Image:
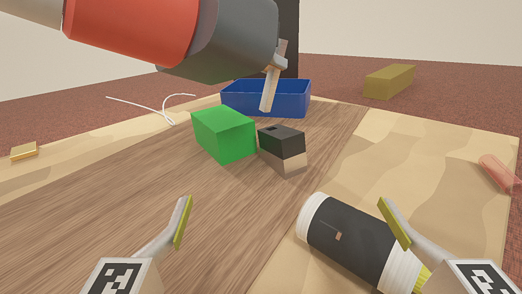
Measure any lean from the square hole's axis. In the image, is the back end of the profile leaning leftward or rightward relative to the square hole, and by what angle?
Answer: Rightward, 21°
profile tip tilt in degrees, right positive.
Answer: -21
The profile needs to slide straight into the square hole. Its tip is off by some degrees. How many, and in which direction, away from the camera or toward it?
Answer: 5 degrees, away from the camera.
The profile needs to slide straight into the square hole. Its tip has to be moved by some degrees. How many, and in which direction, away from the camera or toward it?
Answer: 5 degrees, toward the camera.
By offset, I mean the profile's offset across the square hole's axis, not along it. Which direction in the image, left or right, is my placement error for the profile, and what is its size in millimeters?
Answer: Left, 5.4 mm
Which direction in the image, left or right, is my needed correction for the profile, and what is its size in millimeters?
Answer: Right, 5.4 mm
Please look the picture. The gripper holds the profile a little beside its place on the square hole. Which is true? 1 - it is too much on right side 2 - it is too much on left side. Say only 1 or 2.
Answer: 2
